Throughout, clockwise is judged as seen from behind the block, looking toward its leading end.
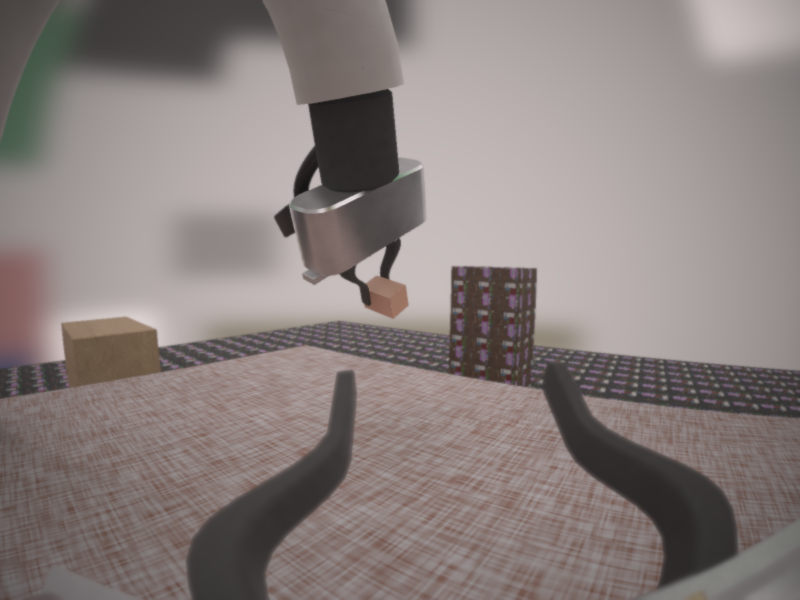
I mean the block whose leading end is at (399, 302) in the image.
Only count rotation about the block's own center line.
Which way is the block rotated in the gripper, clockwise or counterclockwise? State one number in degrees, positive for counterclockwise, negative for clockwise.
-1
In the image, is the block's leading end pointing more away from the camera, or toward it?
Toward
